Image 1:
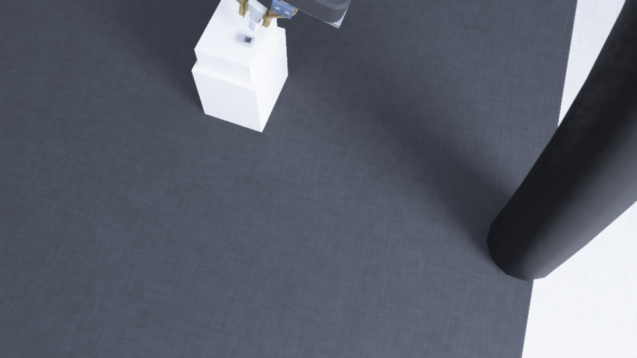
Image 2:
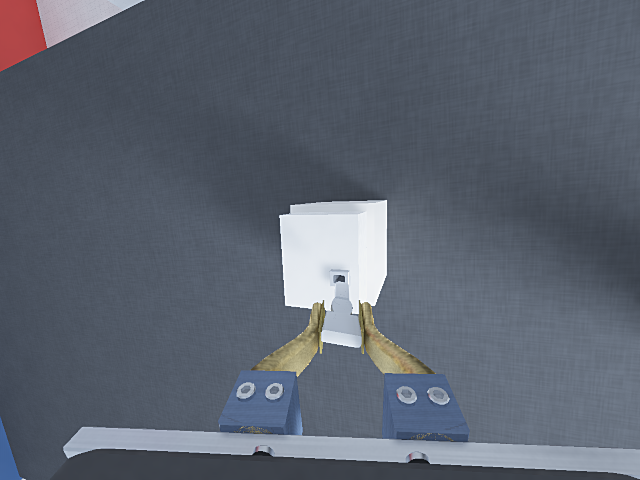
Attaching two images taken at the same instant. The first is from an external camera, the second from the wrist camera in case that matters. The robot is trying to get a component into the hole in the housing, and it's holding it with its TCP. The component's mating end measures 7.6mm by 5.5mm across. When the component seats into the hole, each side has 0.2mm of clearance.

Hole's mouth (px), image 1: (247, 39)
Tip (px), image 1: (252, 28)
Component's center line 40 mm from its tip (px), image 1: (257, 9)
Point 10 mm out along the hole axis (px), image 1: (245, 32)
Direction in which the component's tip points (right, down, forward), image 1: [-0.19, 0.17, 0.97]
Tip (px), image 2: (341, 284)
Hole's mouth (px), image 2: (339, 279)
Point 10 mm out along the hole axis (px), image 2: (334, 284)
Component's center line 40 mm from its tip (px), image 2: (341, 329)
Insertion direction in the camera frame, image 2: [0.33, -0.18, 0.93]
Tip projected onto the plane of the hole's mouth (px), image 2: (348, 276)
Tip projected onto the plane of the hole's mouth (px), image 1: (254, 39)
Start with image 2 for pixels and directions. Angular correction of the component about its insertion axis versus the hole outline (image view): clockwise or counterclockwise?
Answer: counterclockwise
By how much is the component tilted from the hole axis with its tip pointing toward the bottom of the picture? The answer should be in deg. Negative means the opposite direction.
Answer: -9
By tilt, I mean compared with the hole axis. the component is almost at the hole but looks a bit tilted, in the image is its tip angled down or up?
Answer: its tip is angled up.
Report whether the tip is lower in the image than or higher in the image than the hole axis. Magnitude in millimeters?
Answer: Higher, 3 mm
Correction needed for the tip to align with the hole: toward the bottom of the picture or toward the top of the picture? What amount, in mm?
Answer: Down, 3 mm
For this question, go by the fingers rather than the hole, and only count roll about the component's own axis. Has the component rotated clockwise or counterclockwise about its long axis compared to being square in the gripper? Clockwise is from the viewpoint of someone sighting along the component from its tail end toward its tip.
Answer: Clockwise
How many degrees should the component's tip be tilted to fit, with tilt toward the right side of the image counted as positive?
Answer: 15°
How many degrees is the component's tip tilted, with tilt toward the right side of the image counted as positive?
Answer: -15°
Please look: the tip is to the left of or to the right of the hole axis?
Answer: Right
